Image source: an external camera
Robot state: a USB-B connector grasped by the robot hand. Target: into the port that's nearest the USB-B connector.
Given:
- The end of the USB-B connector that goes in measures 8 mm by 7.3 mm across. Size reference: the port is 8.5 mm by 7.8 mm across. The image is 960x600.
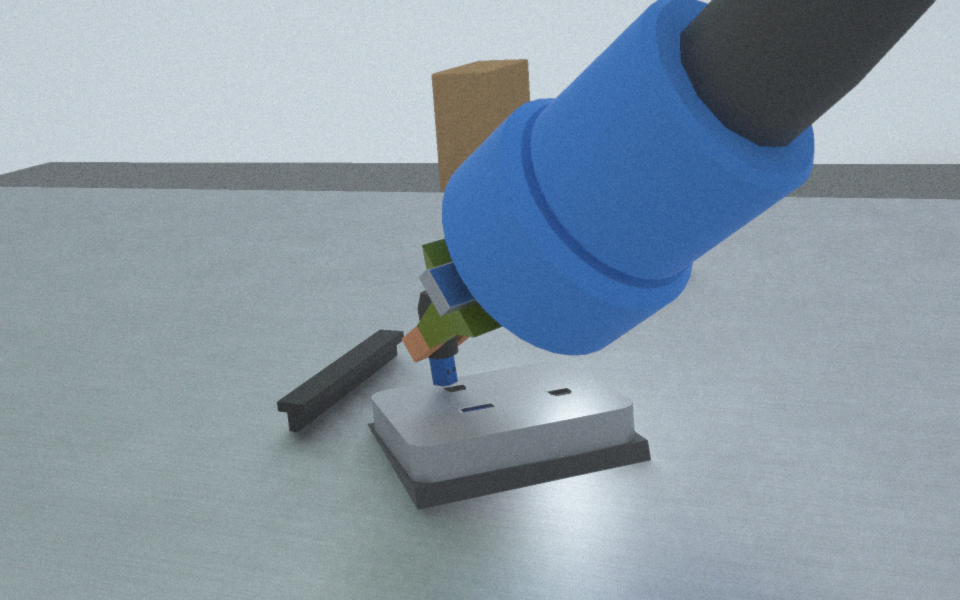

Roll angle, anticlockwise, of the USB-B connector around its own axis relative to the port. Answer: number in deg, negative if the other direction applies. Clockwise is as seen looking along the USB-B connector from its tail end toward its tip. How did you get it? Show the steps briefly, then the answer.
Across its tip, its midline runs from (439,386) to (453,379)
Matched to the port, that would run from (437,385) to (456,380)
So it's rolled about 30° anticlockwise
So: 30

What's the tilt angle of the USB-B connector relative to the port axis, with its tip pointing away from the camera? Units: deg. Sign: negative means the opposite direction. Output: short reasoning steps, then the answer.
If it were straight, the USB-B connector would be seen about 74° from end-on
It's seen about 73° from end-on
Its tail end leans 74 - 73 = 1° nearer to the camera, so its tip points further from the camera
So: 1

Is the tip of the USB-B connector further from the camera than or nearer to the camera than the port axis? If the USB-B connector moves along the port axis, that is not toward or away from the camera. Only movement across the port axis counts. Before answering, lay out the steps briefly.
Tip at (446,383), port at (455,388)
Gap along the axis ≈ 1.7 mm
Pushed straight in, it lands at (447,387)
Its miss has a component of 2.6 px further from the camera
Scale that way ≈ 0.72 px/mm
Offset = 2.6 / 0.72 = 3.6 mm
So: further

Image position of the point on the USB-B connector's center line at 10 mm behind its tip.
(442,359)

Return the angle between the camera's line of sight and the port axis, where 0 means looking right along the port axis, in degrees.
73°

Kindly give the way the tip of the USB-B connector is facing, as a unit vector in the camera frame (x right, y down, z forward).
[0.15, 0.96, 0.23]

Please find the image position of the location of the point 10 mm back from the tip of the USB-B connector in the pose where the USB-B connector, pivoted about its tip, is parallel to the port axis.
(444,359)
